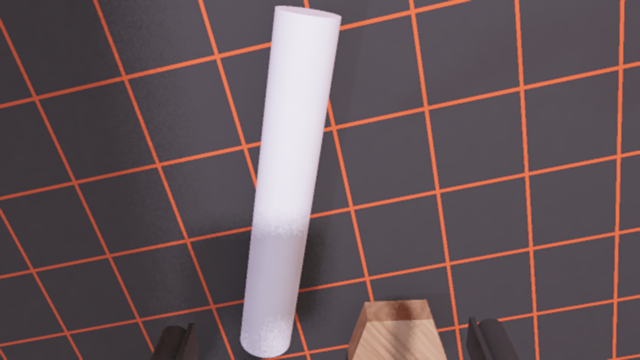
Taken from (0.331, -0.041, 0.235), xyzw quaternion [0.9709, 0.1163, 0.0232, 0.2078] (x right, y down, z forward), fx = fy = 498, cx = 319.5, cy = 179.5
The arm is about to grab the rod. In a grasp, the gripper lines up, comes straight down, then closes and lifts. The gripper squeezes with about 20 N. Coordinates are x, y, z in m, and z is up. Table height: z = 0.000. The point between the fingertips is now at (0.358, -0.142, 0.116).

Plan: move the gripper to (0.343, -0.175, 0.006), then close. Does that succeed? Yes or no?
Yes
